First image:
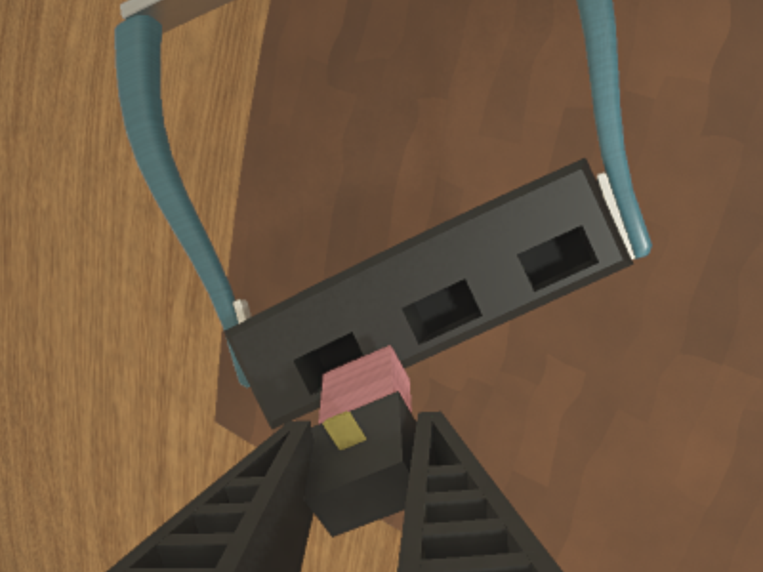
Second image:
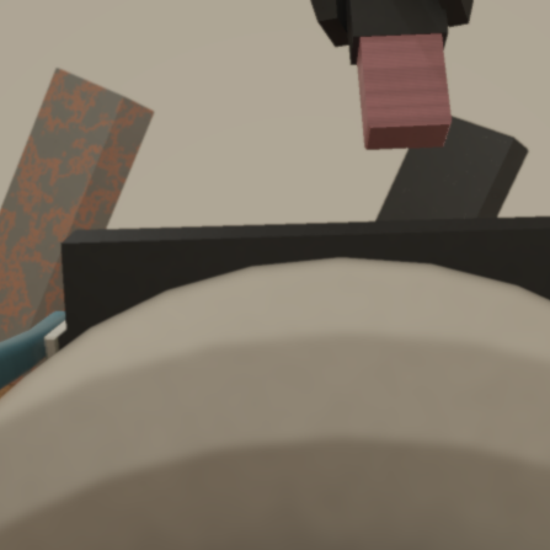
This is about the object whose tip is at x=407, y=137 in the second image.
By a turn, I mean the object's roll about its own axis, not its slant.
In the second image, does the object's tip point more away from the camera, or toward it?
toward

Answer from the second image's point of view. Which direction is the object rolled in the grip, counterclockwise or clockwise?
clockwise

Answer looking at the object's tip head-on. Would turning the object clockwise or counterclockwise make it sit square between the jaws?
counterclockwise

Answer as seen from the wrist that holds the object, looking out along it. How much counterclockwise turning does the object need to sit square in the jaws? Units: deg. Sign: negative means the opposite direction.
-19
